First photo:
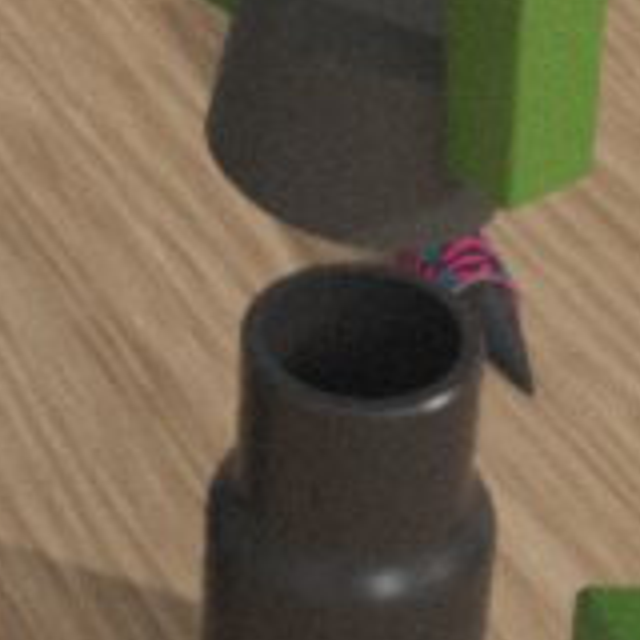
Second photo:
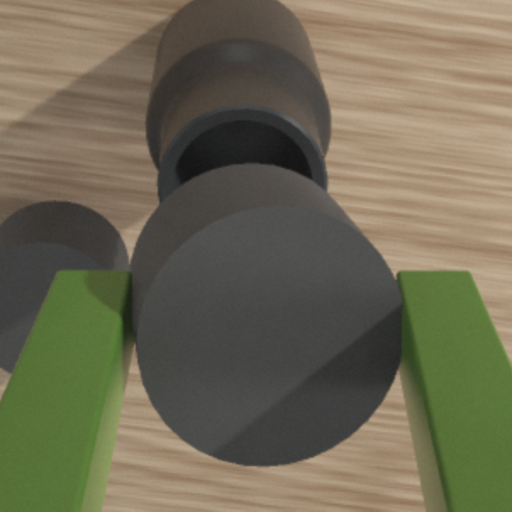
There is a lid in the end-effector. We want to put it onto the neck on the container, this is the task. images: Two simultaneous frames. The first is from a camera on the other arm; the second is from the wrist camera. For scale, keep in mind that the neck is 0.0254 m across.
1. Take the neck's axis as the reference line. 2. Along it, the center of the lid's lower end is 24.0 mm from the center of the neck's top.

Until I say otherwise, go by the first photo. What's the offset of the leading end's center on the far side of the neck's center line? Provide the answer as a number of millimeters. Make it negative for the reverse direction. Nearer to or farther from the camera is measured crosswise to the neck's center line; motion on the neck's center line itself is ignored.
-1.5

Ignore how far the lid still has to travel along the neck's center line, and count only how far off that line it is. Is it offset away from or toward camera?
Toward

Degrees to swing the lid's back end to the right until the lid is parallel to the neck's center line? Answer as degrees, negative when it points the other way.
-10.6
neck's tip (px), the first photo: (362, 333)
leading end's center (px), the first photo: (353, 155)
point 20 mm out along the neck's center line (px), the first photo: (372, 180)
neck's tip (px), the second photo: (242, 186)
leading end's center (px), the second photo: (246, 277)
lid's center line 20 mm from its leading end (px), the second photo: (273, 337)
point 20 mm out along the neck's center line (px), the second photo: (246, 246)
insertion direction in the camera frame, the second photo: [-0.04, -0.28, 0.96]
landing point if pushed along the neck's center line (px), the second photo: (241, 202)
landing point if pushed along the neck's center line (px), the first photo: (341, 341)
